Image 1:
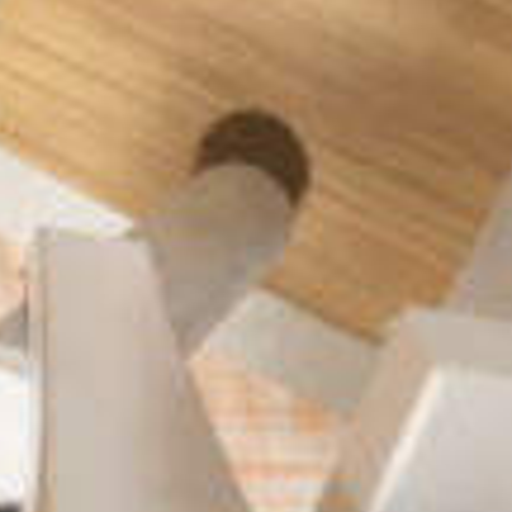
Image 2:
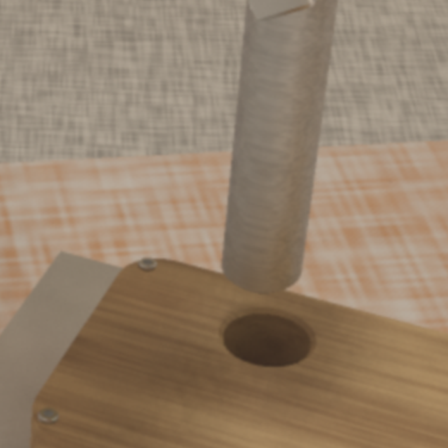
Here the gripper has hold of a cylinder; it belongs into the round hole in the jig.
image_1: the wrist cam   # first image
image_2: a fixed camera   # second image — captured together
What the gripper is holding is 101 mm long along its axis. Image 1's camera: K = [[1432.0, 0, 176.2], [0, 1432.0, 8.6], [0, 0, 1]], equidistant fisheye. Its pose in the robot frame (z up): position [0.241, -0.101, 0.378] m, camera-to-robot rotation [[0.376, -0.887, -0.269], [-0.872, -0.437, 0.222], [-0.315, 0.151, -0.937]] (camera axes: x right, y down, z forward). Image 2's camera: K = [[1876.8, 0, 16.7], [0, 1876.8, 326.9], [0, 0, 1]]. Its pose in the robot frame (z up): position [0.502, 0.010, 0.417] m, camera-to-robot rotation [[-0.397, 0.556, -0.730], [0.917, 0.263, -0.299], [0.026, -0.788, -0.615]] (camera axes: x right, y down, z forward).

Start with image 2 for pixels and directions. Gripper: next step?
Swing the cylinder's rear end 4 deg to the far side, pivoting on its tip. Move the cylinder 3.5 mm right and 3.1 mm to the near side. Then push it straight in.
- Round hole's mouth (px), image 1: (249, 169)
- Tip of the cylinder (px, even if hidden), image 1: (240, 216)
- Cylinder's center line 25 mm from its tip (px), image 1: (199, 253)
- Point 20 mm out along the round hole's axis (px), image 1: (217, 200)
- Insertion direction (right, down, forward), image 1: [0.31, -0.15, 0.94]
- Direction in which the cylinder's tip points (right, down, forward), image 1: [0.29, -0.09, 0.95]
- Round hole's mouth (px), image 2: (267, 336)
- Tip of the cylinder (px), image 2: (260, 273)
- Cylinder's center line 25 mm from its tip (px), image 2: (270, 188)
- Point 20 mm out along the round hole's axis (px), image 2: (276, 269)
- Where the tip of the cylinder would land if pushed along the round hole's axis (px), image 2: (253, 327)
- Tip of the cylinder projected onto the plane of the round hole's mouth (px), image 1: (265, 190)
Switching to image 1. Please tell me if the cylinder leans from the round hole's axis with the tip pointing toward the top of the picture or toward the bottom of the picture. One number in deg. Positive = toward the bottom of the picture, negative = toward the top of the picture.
4
